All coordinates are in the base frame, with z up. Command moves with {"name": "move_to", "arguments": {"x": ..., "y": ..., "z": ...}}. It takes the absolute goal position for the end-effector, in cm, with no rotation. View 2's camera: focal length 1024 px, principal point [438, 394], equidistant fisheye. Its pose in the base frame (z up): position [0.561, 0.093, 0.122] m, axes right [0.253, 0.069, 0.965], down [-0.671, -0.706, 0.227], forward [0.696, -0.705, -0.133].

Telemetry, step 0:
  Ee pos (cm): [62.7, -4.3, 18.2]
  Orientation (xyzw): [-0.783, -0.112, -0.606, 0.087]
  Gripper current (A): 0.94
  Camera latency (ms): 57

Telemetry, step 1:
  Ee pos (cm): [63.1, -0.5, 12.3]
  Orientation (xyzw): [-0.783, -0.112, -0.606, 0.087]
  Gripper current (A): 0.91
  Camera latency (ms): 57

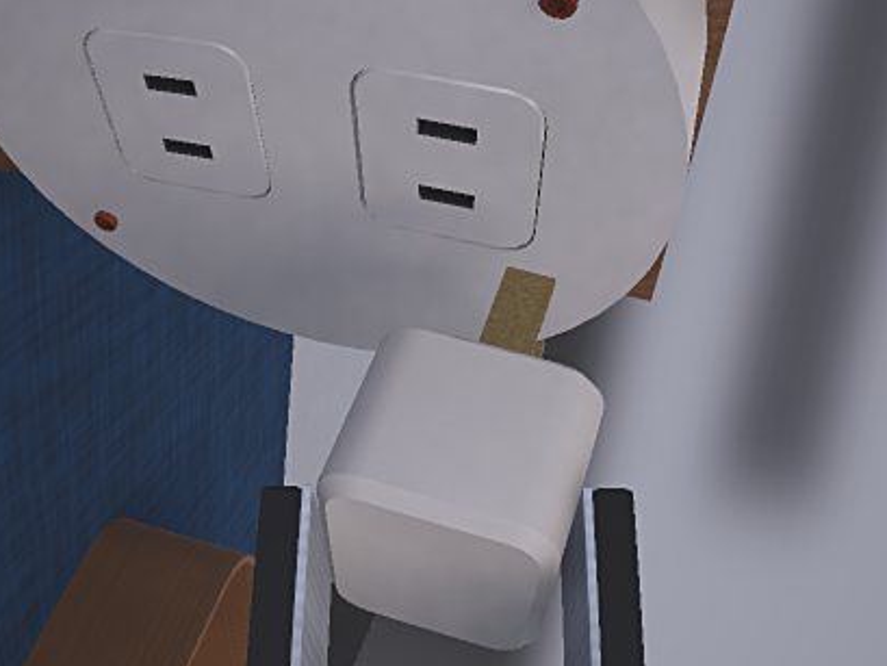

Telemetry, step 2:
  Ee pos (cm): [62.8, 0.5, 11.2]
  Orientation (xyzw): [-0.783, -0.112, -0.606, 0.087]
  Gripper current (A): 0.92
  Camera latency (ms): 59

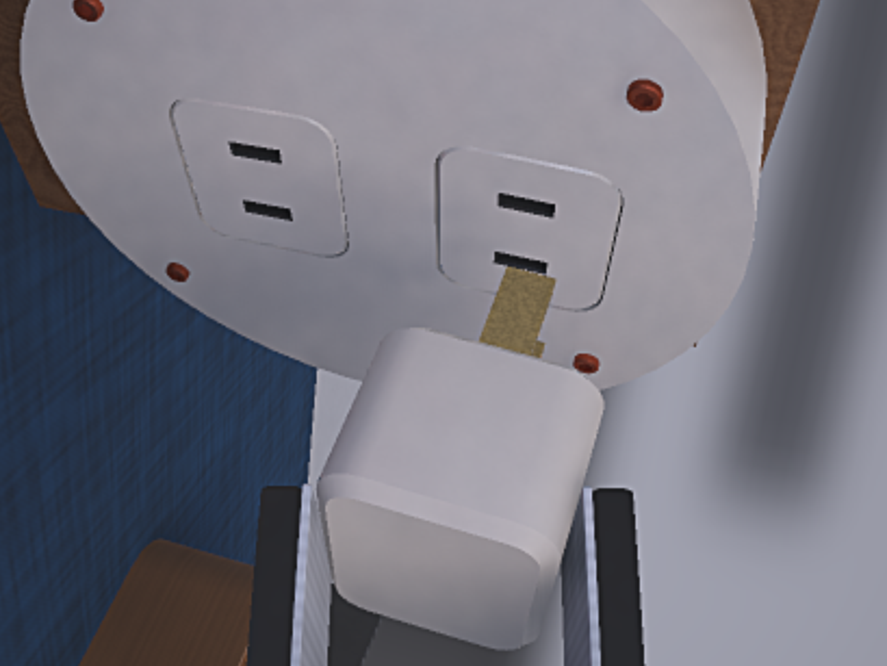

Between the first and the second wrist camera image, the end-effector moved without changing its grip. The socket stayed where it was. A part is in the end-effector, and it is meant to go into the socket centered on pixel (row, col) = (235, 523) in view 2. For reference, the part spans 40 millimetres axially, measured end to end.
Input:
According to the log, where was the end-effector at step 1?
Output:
[63.1, -0.5, 12.3]
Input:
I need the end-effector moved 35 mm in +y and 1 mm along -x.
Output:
{"name": "move_to", "arguments": {"x": 62.7, "y": 4.0, "z": 11.2}}
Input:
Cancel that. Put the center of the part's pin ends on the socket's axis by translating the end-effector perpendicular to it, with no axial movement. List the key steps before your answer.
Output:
Now at [62.8, 0.5, 11.2]
Move by [0.0, -0.1, -0.3]
x: 62.8 + 0.0 = 62.8
y: 0.5 - 0.1 = 0.4
z: 11.2 - 0.3 = 10.9
=> {"name": "move_to", "arguments": {"x": 62.8, "y": 0.4, "z": 10.9}}
